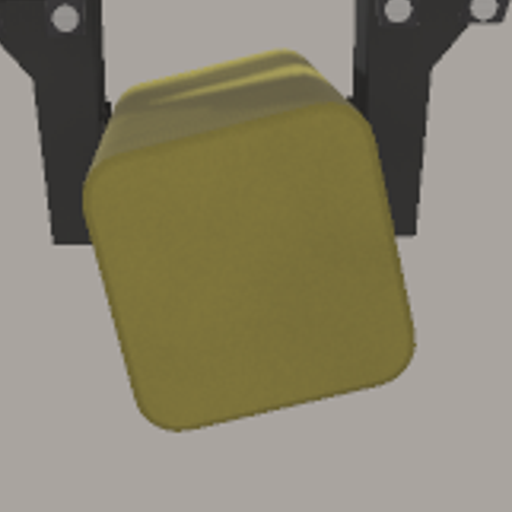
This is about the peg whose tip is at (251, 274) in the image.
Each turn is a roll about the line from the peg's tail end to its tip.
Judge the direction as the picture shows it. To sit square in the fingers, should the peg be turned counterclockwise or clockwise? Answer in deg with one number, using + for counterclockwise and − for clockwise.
-13
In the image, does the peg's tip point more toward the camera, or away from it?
toward
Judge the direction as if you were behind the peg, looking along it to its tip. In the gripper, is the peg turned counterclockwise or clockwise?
clockwise
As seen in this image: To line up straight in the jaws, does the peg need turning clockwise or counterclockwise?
clockwise
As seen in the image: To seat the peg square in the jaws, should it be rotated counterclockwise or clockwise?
clockwise
